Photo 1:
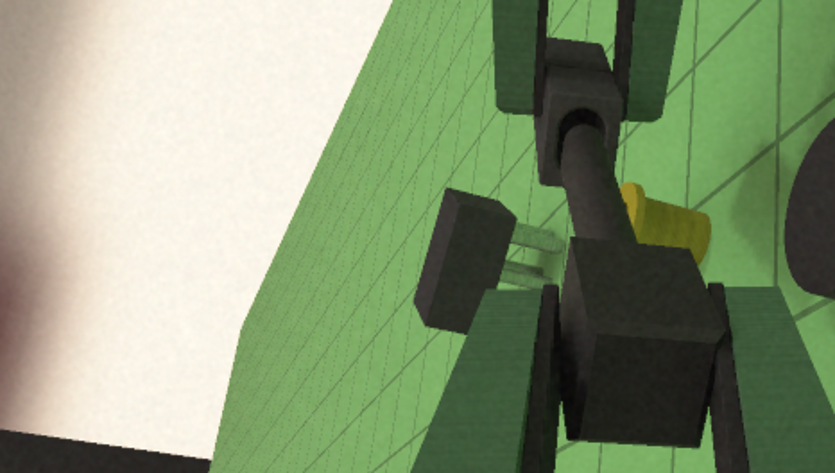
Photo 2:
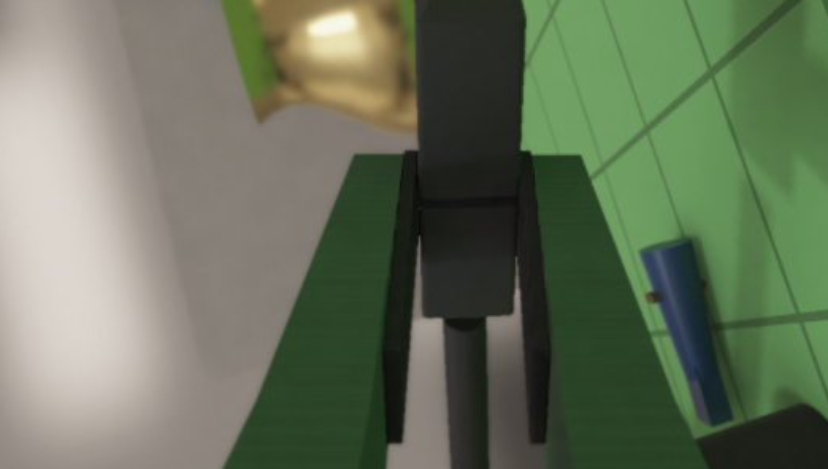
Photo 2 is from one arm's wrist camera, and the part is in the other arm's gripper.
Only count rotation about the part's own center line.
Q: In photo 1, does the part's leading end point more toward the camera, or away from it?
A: away
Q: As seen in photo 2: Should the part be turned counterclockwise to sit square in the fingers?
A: no
